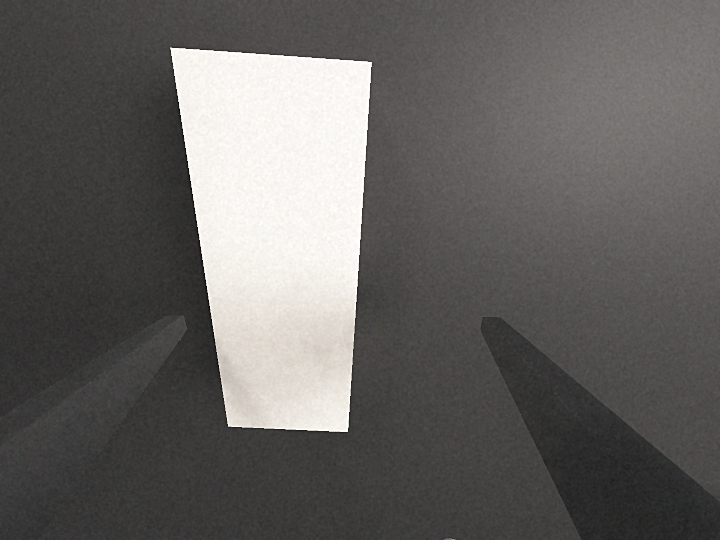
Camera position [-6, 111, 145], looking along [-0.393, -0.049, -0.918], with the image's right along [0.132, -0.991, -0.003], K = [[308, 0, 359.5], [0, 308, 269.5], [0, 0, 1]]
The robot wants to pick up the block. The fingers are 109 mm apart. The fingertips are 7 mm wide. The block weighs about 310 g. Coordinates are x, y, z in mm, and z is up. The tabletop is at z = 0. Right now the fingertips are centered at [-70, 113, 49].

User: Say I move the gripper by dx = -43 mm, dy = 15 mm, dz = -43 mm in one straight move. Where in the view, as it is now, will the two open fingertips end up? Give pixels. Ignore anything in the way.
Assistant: [205, 343] and [403, 343]

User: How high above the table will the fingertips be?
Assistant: 6 mm

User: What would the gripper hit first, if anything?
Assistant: Nothing

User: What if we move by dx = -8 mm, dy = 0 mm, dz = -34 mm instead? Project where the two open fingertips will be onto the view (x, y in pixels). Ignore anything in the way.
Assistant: [223, 297] and [451, 297]

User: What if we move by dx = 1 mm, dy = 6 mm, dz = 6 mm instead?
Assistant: [159, 326] and [472, 327]

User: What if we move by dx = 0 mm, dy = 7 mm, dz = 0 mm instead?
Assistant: [165, 320] and [462, 321]

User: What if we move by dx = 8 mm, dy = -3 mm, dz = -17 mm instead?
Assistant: [211, 283] and [478, 284]

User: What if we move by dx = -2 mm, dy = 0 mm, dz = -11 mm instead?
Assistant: [200, 310] and [470, 311]

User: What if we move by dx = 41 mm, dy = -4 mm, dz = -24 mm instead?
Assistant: [218, 200] and [500, 201]

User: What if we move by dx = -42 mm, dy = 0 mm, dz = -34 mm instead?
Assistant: [226, 354] and [434, 355]

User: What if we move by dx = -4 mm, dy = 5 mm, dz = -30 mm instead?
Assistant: [207, 292] and [444, 293]
